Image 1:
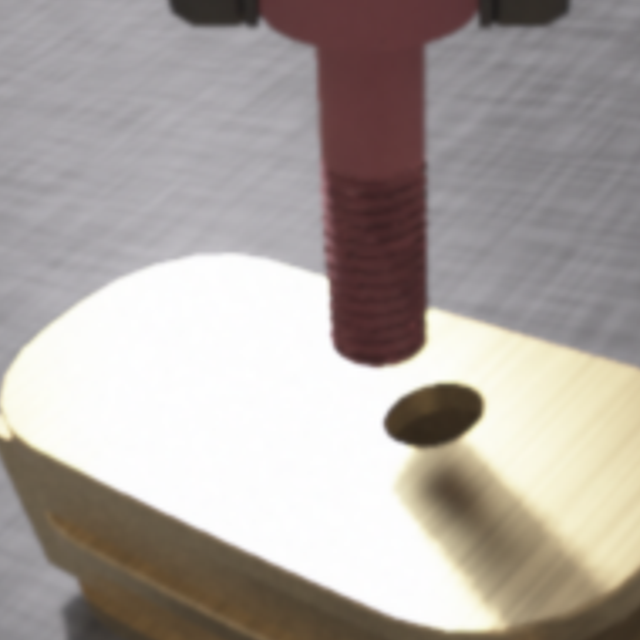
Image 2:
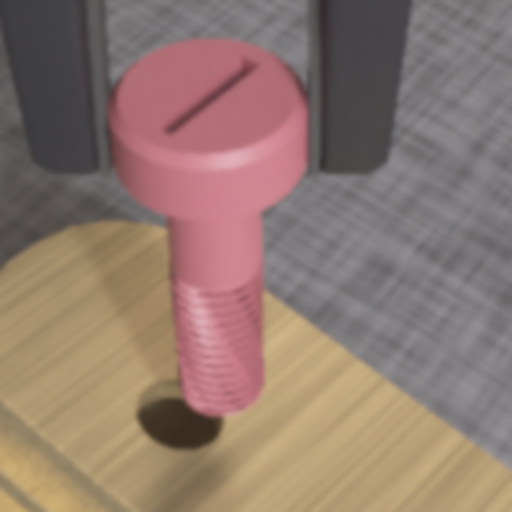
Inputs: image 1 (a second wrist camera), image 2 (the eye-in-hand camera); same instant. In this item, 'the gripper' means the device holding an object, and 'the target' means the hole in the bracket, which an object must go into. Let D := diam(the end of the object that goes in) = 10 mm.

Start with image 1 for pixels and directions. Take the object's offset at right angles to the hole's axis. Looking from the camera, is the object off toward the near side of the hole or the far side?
Far side

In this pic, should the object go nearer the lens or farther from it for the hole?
Nearer

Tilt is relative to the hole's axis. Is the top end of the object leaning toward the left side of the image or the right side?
Right side

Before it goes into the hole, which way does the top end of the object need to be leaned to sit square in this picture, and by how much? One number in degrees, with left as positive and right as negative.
12°

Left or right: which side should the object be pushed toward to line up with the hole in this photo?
right

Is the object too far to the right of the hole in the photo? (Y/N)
N

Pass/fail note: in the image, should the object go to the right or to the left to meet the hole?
To the right
